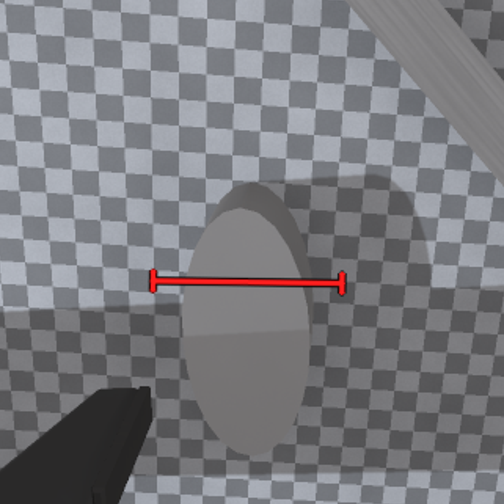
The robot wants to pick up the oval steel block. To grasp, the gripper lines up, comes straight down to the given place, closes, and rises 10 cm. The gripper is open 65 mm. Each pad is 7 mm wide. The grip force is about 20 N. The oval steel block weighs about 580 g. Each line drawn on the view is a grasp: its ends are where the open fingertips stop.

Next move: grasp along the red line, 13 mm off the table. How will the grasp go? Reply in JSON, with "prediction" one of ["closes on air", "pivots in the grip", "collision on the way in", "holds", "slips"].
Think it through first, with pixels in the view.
Open fingertips: [153, 280] and [342, 283]
Way in: clear.
The fingers overlap it by 10 mm from their tips.
Width at the pads: 40 mm
Once gripped, the pads press on it about 10° from head-on.
Weight: about 580 g
Center of mass: [251, 320], 17 mm horizontally from the middle of where it's gripped
The pads can hold that.
Answer: {"prediction": "holds"}
